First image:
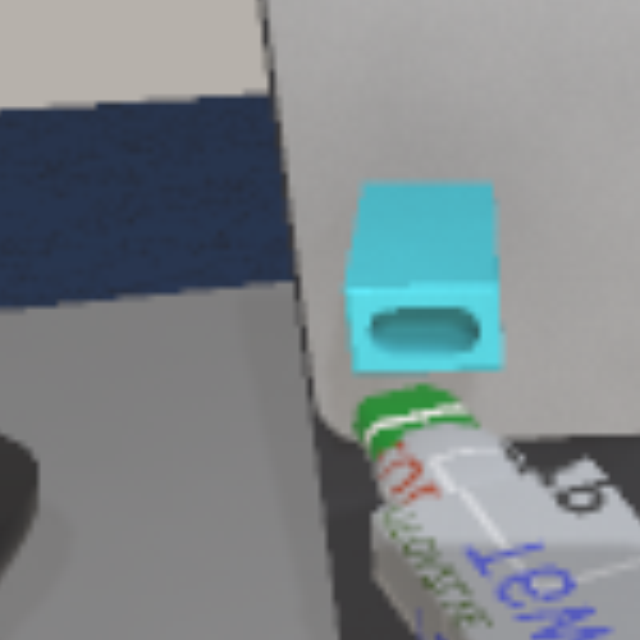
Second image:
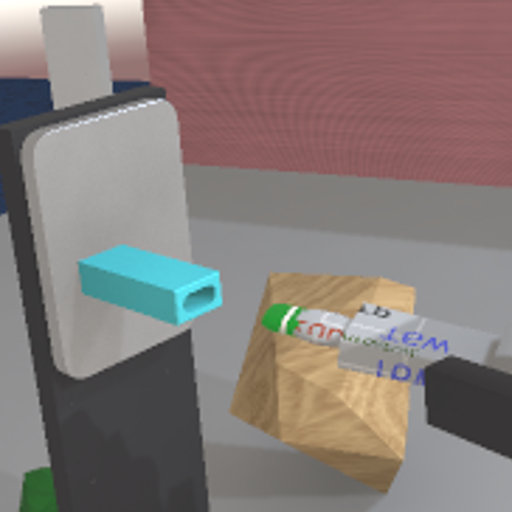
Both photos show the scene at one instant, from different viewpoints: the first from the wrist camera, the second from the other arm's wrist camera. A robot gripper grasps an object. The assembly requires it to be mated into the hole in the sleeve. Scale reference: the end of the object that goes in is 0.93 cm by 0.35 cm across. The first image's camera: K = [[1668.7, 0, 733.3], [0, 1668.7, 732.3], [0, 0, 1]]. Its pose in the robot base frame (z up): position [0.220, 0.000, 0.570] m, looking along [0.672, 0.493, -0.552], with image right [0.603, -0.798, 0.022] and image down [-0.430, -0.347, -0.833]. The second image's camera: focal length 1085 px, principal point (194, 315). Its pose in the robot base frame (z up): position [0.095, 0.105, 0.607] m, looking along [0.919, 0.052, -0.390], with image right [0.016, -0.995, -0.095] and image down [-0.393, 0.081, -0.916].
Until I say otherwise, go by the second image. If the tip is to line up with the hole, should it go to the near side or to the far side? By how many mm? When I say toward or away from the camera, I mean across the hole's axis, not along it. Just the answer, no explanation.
far side, 2.5 mm

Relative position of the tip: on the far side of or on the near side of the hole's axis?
near side

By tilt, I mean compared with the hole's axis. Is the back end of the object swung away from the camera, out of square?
Yes

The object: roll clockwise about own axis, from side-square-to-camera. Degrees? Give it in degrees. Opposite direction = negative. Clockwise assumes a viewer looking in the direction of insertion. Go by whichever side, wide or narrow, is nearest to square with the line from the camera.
-29

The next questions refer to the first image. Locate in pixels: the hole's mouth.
(424, 331)

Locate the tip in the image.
(396, 404)

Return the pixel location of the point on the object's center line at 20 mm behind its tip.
(494, 531)

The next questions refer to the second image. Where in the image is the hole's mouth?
(199, 298)

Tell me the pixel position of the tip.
(267, 314)

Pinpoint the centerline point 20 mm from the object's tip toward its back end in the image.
(358, 335)

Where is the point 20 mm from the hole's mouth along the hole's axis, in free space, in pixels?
(263, 318)

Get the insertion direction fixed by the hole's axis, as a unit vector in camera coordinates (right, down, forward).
[-0.69, -0.22, 0.69]

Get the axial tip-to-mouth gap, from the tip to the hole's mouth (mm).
23.0 mm

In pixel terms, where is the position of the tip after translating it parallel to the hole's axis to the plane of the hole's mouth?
(193, 292)

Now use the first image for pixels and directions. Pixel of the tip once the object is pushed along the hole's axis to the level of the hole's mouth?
(405, 310)

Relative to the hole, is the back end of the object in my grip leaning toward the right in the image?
Yes

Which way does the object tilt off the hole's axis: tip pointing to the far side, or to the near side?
near side
